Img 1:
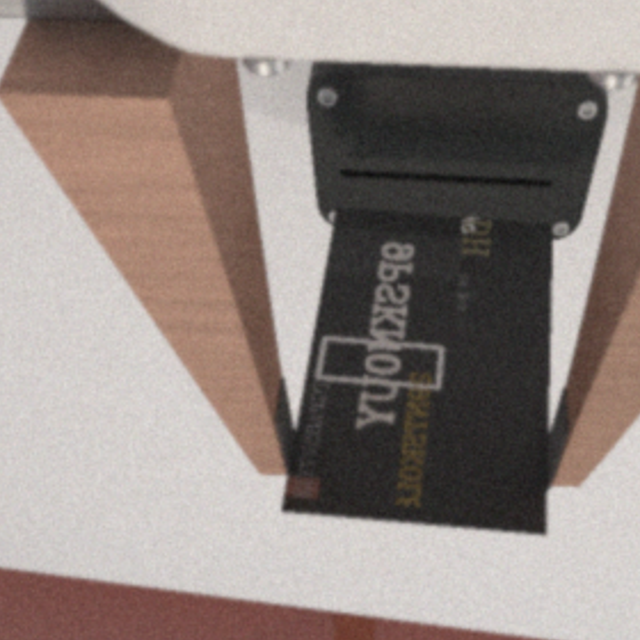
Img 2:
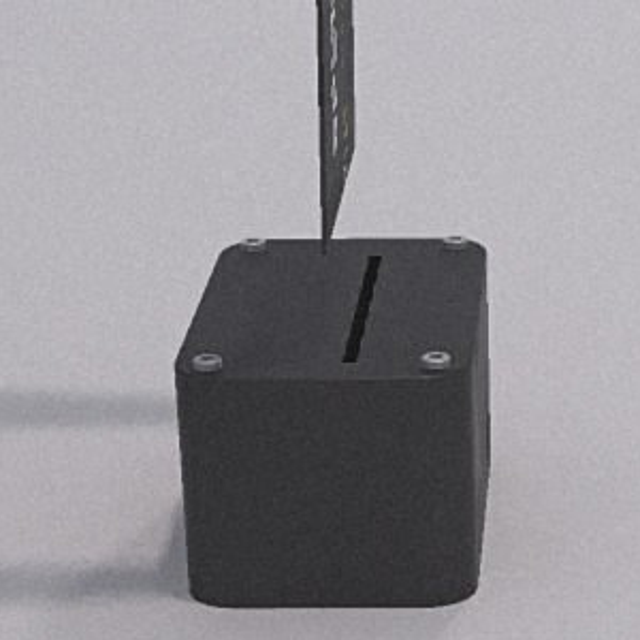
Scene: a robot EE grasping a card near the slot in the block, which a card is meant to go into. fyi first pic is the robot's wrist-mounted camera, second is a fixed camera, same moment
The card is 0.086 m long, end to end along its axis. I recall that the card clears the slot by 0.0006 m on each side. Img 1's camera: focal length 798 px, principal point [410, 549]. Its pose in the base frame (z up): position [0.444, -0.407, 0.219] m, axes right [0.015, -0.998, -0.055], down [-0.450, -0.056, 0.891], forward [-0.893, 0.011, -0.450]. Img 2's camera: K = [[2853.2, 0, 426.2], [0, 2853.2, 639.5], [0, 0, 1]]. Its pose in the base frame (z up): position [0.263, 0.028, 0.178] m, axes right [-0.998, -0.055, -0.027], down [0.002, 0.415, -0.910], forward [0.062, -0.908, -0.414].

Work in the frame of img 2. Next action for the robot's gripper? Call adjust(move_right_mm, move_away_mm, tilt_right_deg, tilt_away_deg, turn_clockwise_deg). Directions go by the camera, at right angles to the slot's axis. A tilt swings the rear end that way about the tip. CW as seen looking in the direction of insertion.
adjust(3.1, -0.5, -1, 2, 0)
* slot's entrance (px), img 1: [445, 178]
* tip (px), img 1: [444, 216]
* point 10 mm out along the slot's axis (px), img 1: [444, 205]
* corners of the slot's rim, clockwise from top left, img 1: [341, 169], [550, 180], [549, 187], [341, 176]
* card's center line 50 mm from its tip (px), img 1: [427, 379]
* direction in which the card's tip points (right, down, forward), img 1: [0.09, -0.90, 0.43]
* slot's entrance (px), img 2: [363, 305]
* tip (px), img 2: [339, 197]
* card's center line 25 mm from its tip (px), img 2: [336, 41]
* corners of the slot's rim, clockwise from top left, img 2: [369, 255], [381, 255], [356, 361], [342, 361]
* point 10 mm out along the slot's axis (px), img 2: [360, 245]
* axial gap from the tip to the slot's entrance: 17.7 mm
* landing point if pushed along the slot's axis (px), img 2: [343, 305]
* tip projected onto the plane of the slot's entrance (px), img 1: [447, 168]

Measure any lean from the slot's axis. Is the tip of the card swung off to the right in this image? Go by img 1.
Yes.

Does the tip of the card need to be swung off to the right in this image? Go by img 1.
No.

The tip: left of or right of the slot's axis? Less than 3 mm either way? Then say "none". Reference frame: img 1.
none
